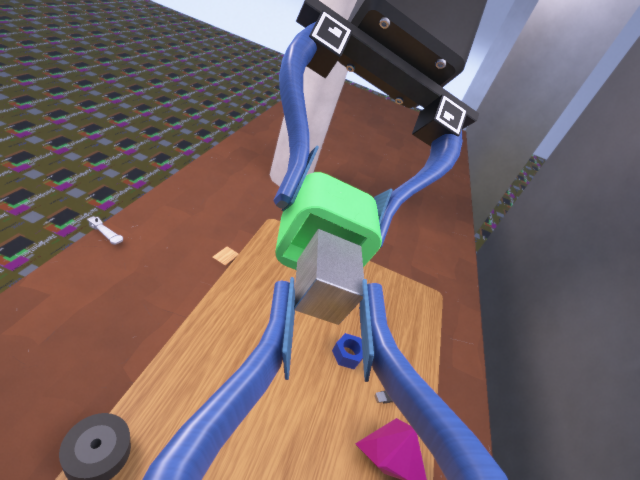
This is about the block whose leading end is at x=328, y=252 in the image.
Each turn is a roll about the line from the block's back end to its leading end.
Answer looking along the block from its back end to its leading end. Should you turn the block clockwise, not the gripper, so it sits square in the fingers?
No

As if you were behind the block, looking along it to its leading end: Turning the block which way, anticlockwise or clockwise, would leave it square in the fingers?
Anticlockwise

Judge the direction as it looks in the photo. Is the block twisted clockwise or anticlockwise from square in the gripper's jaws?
Clockwise
